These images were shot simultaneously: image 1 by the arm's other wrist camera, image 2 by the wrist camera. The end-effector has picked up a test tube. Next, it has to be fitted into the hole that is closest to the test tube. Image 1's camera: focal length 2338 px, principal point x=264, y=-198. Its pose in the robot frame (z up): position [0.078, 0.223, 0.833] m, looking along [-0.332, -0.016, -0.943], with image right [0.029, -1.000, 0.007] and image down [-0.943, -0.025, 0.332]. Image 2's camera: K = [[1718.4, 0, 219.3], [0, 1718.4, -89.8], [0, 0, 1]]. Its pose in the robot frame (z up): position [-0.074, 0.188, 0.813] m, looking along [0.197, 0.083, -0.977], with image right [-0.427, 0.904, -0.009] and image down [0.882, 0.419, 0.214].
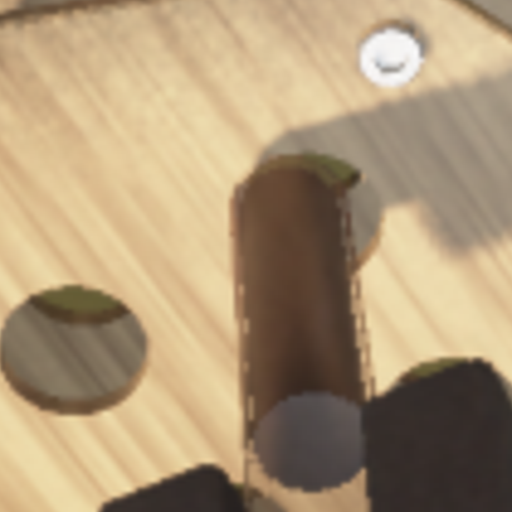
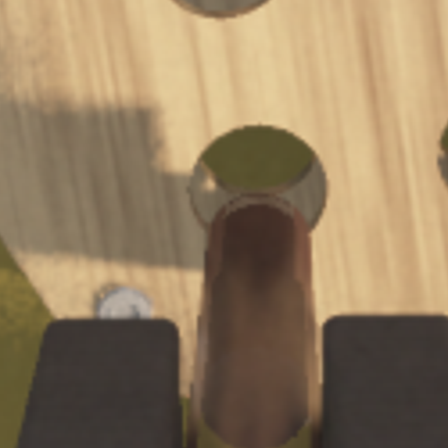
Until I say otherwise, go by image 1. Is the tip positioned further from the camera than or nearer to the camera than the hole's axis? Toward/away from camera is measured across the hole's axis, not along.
Nearer
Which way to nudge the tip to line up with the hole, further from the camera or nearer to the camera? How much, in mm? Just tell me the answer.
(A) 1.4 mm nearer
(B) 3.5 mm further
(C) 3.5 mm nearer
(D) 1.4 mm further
B
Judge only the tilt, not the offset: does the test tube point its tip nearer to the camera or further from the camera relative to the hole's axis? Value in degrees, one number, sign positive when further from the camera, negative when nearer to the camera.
-1.7
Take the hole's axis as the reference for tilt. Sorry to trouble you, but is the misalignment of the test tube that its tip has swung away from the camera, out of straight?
No
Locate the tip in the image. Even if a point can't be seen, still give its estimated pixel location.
x=288, y=200
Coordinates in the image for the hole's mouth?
x=306, y=221
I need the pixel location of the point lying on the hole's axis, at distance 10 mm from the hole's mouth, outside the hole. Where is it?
x=309, y=284
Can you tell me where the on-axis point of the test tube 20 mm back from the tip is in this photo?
x=302, y=338
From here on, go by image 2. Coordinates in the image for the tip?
x=259, y=239
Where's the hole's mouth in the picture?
x=258, y=190
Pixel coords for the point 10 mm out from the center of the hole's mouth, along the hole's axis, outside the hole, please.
x=259, y=232
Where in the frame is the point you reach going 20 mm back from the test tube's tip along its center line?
x=256, y=328
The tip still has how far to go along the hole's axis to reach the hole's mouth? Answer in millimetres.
2.6 mm
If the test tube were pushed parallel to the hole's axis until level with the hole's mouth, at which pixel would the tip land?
x=258, y=228
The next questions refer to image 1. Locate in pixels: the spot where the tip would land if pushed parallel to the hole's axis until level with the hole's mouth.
x=287, y=185
